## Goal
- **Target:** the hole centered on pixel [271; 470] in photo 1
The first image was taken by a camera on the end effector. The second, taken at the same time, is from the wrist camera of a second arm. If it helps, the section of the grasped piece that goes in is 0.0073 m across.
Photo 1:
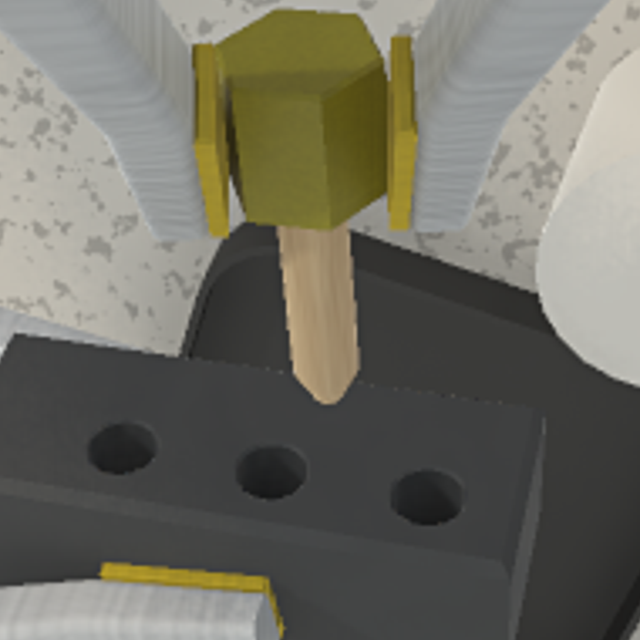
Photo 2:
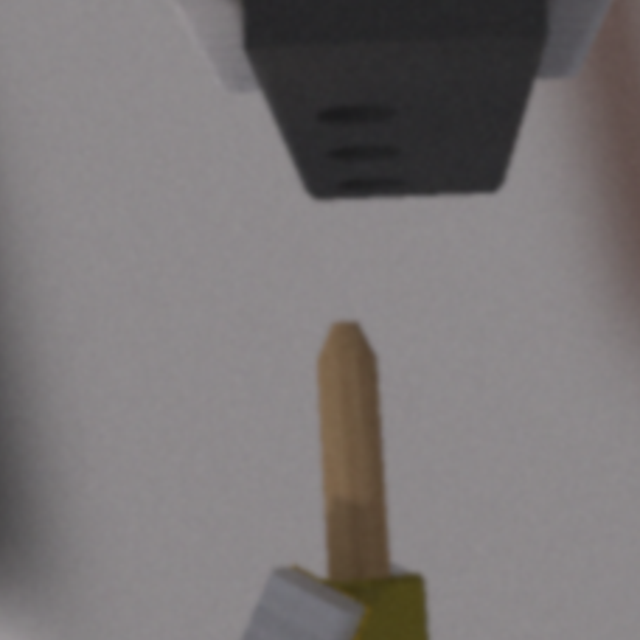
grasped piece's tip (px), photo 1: (328, 393)
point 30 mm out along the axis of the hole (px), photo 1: (254, 289)
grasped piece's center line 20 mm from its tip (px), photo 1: (316, 256)
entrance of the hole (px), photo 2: (365, 154)
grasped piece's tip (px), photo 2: (344, 323)
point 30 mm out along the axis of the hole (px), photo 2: (374, 414)
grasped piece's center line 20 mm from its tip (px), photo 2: (354, 493)
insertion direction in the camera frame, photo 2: [-0.03, -0.97, 0.22]
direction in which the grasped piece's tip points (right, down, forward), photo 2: [-0.06, -0.97, 0.25]
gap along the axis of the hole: 18.8 mm
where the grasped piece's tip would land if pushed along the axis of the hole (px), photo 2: (340, 170)
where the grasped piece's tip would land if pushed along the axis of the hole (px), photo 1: (335, 503)
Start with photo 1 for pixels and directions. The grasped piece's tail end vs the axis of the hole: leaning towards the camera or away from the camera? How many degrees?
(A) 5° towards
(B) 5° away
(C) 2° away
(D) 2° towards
C
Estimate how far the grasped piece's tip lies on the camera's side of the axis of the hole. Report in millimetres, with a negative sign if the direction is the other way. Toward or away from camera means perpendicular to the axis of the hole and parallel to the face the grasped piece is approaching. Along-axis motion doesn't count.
5.9
